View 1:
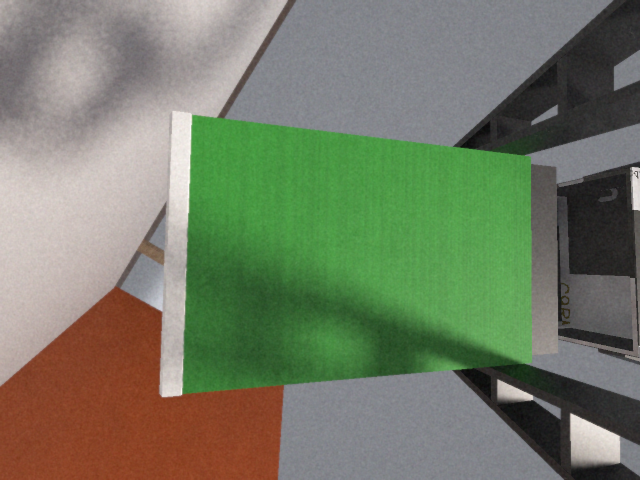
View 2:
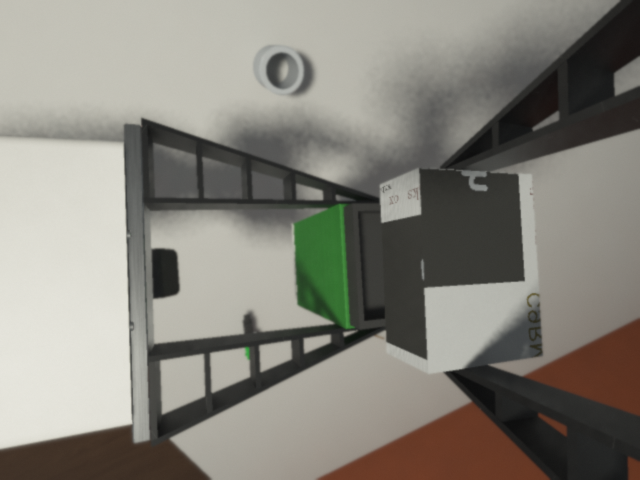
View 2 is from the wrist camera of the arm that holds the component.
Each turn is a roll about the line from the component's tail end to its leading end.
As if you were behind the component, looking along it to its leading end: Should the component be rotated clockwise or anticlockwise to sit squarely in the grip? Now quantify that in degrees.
clockwise, 3.1°
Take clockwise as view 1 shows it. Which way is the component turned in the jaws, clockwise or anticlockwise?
clockwise
